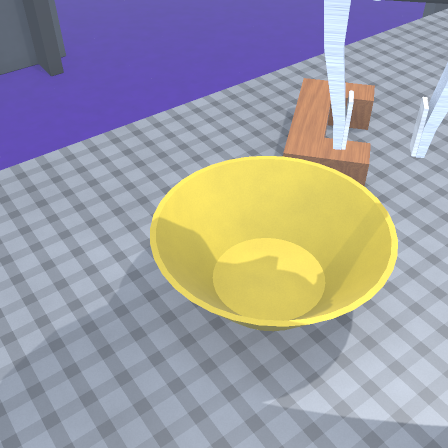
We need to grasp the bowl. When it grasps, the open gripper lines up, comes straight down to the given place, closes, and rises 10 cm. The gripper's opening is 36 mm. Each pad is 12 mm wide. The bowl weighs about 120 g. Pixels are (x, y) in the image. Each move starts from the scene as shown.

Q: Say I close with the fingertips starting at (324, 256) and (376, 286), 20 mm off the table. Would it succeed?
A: No.

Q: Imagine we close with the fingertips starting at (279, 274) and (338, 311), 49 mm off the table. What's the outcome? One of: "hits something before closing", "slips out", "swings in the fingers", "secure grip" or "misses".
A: misses

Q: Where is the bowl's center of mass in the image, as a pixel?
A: (270, 259)
